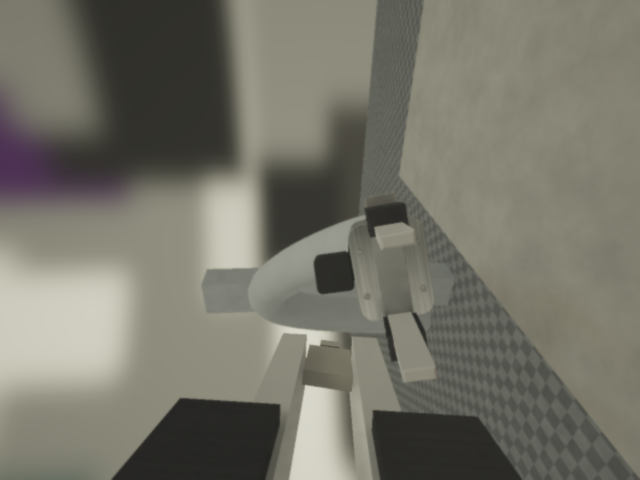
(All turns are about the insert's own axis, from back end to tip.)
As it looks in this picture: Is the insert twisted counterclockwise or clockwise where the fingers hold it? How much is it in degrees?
Clockwise, 5 degrees
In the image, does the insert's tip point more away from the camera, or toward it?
Away
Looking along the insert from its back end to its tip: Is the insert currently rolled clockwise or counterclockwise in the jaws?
Clockwise
